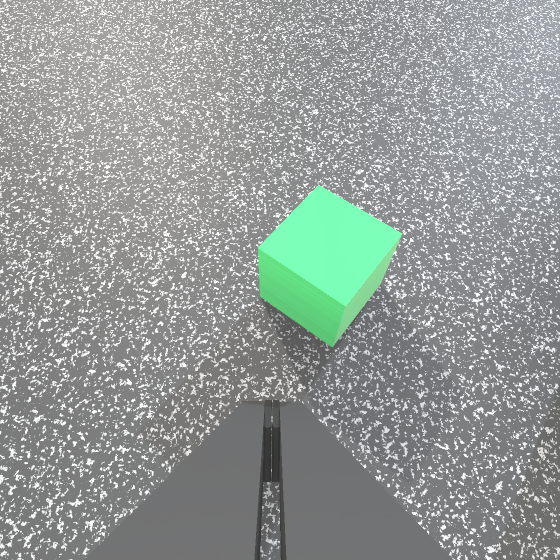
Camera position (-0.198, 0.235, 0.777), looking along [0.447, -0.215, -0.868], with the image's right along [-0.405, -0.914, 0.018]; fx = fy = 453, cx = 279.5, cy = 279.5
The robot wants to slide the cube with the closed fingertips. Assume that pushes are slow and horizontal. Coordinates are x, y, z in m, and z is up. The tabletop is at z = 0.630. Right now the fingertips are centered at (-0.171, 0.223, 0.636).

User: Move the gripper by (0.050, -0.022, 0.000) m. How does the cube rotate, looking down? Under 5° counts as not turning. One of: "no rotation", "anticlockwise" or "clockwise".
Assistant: clockwise

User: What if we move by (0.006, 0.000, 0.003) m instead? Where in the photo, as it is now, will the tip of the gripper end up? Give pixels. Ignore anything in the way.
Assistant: (264, 404)

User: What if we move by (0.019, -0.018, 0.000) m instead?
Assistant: (298, 347)

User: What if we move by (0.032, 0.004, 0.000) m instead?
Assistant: (224, 339)

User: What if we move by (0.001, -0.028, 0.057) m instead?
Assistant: (392, 303)
